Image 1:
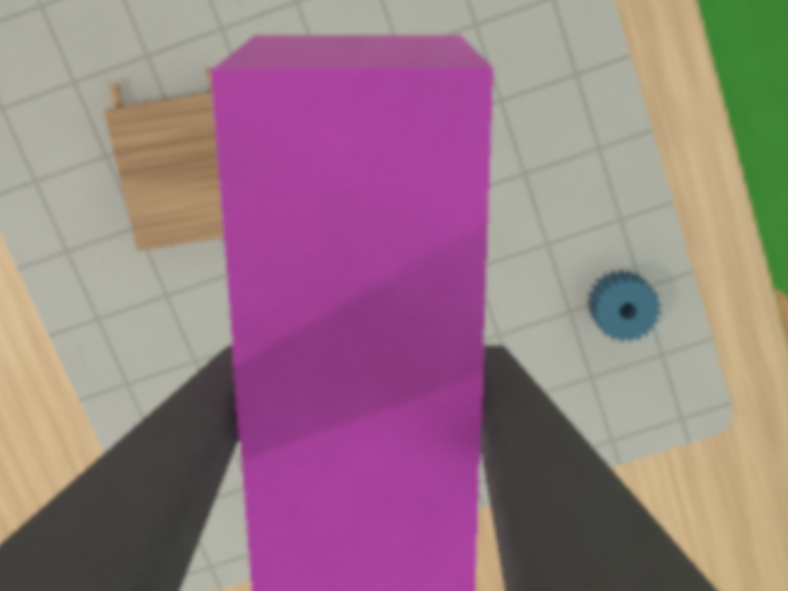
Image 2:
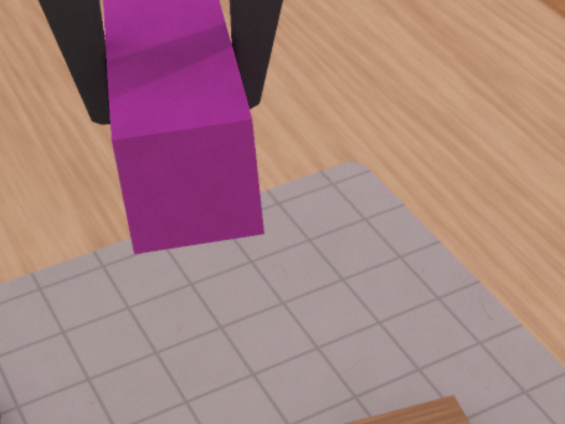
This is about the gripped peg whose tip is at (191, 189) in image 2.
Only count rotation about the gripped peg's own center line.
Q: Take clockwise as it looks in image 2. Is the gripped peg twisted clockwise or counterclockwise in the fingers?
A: Counterclockwise
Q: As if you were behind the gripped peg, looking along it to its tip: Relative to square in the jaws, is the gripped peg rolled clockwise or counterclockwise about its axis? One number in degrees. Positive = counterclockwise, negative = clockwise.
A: -3
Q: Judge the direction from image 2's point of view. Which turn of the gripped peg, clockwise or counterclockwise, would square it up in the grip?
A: Clockwise
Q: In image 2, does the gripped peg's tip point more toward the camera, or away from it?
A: Toward
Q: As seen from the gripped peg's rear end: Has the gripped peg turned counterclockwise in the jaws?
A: No
